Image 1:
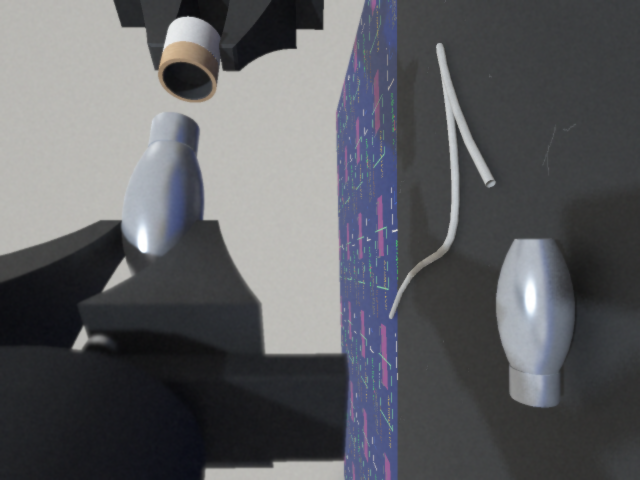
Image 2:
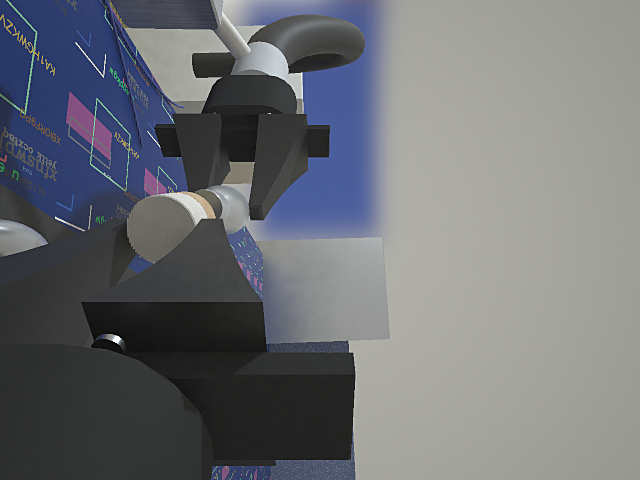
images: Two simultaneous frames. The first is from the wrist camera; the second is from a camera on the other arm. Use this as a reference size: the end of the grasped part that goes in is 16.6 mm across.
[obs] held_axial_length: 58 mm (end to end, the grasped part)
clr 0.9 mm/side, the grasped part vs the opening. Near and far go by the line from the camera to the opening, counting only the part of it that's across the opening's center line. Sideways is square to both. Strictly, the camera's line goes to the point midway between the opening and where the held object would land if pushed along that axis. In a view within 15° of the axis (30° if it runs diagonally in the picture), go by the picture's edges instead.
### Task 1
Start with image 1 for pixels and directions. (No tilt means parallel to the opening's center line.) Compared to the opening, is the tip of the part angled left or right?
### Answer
Left.

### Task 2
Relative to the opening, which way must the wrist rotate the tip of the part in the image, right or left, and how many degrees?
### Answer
Right, 2 degrees

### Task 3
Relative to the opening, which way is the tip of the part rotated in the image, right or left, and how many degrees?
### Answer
Left, 2 degrees

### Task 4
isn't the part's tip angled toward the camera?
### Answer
yes

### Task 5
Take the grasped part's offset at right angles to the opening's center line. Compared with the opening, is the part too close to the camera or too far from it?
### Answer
Too close

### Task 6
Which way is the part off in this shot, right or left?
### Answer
It's off to the left.
